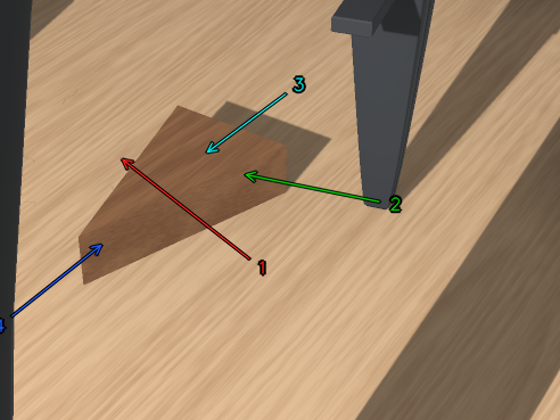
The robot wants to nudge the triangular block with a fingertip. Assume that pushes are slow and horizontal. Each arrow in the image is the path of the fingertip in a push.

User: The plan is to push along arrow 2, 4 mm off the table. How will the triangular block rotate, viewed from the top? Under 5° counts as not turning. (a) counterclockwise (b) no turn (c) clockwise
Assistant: a
